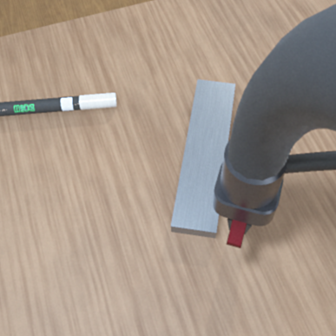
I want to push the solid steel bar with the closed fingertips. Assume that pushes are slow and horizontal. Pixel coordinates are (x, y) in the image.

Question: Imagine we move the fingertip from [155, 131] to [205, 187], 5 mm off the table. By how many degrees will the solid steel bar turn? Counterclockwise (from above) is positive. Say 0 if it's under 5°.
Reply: 20
